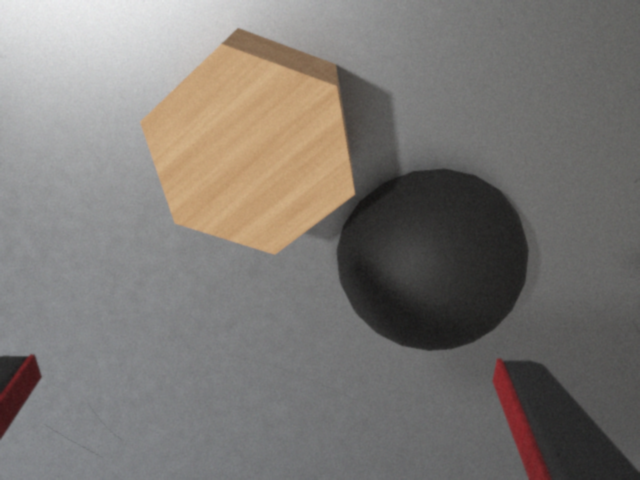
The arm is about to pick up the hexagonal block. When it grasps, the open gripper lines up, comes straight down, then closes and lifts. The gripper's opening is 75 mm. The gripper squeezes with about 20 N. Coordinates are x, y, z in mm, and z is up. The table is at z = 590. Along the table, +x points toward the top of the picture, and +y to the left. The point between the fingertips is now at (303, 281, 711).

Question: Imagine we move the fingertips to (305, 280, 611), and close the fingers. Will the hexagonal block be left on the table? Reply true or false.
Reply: true

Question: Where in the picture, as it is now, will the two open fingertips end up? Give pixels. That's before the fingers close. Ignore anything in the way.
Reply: (182, 147) and (415, 148)

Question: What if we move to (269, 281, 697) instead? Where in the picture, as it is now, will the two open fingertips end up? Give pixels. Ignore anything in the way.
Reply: (107, 437) and (453, 441)
